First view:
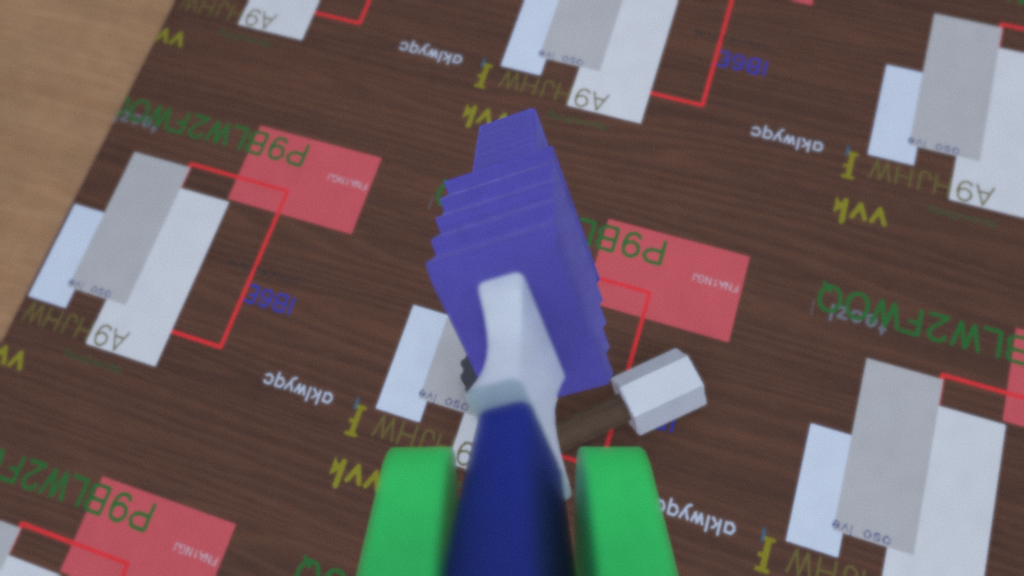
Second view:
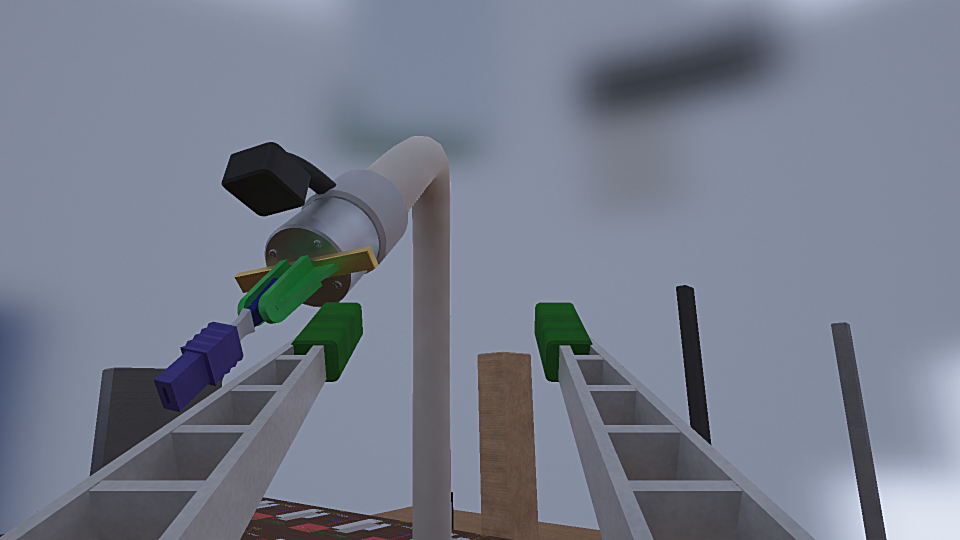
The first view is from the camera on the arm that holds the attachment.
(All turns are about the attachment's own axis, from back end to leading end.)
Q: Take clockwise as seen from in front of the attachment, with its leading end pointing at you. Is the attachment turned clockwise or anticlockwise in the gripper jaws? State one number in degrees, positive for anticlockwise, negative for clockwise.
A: -19
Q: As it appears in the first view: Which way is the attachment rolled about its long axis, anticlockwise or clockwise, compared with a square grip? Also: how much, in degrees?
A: 19 deg anticlockwise
